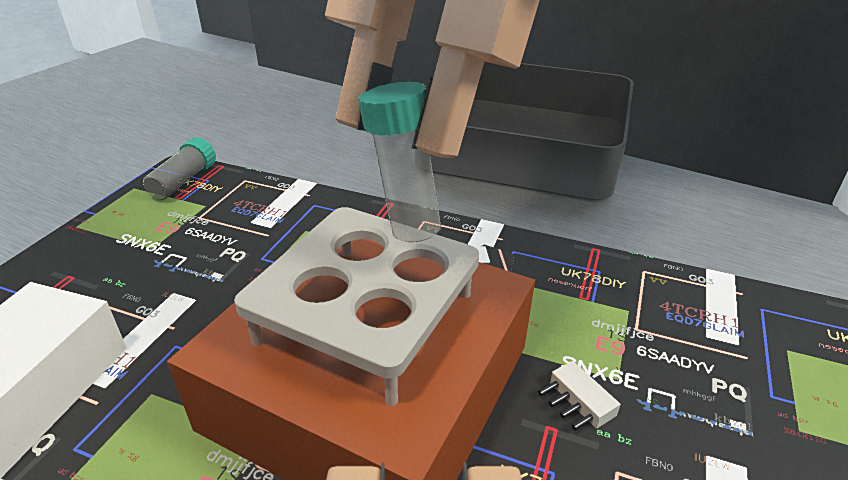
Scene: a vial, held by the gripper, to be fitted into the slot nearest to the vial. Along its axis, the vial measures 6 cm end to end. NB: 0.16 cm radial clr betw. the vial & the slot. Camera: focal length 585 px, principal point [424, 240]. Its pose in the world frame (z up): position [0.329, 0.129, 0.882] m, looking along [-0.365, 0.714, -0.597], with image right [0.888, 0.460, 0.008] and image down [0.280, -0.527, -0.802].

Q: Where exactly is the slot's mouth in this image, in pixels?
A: [418, 262]
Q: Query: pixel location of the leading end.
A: [416, 230]
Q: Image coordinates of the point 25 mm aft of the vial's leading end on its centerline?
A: [407, 177]
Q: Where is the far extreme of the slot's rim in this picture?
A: [418, 246]
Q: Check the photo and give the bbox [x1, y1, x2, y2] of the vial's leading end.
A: [395, 220, 438, 242]
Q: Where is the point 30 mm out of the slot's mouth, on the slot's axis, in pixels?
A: [418, 207]
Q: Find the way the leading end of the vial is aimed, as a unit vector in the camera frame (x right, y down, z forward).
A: [0.15, 0.85, 0.50]
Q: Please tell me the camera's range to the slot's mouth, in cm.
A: 26.6 cm
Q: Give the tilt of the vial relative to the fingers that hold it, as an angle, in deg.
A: 28
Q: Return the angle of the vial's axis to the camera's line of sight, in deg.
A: 61
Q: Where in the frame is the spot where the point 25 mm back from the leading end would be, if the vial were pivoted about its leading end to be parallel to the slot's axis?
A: [416, 180]
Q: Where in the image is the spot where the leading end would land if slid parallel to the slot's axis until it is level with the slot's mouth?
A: [416, 268]
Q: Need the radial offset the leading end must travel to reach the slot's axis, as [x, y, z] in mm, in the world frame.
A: [-1.3, 4.3, 0.0]
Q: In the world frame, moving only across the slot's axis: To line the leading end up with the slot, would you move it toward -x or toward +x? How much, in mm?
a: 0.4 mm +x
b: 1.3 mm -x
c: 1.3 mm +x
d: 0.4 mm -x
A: b
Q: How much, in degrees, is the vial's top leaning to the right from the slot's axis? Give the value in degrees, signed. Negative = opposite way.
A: -9
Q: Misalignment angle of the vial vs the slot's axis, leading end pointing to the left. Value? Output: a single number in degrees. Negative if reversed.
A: -9
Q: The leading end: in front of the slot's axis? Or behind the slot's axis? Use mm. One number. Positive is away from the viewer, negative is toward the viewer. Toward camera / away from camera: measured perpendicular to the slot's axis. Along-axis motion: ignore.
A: -4.4
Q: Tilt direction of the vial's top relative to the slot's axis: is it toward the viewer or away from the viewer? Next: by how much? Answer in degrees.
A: 7 degrees away
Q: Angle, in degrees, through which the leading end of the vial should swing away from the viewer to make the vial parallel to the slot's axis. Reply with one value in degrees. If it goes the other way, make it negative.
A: 7
